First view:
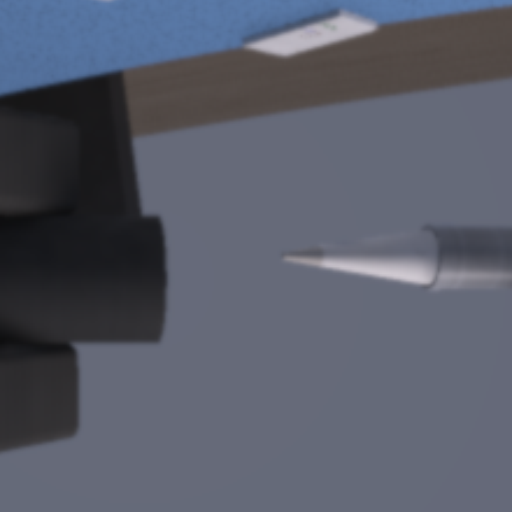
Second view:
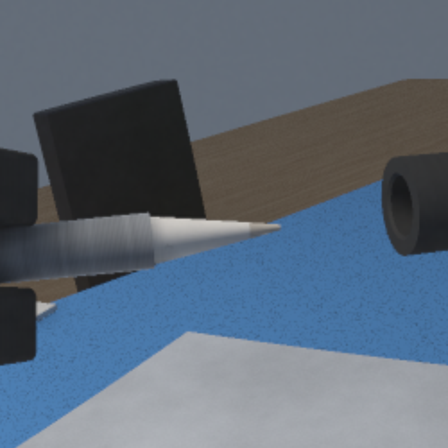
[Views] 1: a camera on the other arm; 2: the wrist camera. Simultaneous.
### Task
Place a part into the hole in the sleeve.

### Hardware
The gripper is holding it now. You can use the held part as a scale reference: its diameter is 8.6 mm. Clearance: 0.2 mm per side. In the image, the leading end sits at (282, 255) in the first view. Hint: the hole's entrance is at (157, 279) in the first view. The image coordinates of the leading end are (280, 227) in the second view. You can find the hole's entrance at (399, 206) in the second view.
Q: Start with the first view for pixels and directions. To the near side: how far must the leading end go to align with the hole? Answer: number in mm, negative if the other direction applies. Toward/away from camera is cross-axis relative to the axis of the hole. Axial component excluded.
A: 7.3
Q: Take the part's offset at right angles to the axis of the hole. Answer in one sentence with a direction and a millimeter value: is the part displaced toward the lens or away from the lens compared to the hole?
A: It is displaced 7.3 mm away from the lens.
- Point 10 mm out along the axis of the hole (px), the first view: (241, 279)
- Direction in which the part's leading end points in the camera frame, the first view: [-0.99, 0.00, -0.12]
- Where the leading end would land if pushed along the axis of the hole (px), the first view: (149, 255)
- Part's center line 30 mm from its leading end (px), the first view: (491, 257)
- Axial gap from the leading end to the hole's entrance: 17.1 mm
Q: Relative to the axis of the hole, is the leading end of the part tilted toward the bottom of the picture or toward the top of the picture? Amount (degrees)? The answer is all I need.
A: 0 deg
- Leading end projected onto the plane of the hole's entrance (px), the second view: (382, 216)
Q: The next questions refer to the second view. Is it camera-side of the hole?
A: No.
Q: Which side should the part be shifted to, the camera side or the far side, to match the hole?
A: The camera side, 7.8 mm.
